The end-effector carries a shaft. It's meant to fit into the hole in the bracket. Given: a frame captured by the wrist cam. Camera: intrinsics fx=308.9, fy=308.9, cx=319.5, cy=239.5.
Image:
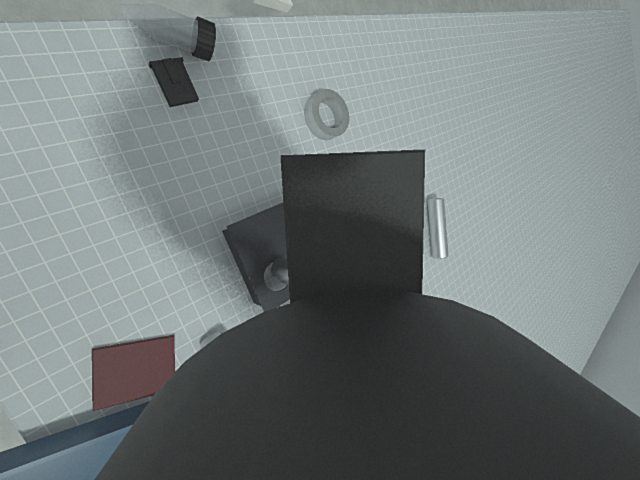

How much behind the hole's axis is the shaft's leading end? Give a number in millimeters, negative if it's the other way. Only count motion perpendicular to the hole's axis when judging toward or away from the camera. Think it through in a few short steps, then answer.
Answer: Tip at (281, 268), hole at (278, 276)
Gap along the axis ≈ 1.1 mm
Pushed straight in, it lands at (280, 268)
Its miss has a component of 0.7 px away from the viewer
Scale that way ≈ 1.28 px/mm
Offset = 0.7 / 1.28 = 0.5 mm
Answer: 0.5
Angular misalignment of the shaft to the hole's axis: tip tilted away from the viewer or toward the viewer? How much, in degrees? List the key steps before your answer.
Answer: If it were straight, the shaft would be seen about 28° from end-on
It's seen about 32° from end-on
Its rear end leans 32 - 28 = 4° away from the viewer, so its tip points toward the viewer
Answer: Toward, 4°
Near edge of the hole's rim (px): (264, 273)
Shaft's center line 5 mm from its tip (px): (284, 269)
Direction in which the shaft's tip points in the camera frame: [-0.60, -0.13, 0.79]
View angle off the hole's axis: 27°
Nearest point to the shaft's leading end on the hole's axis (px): (278, 276)
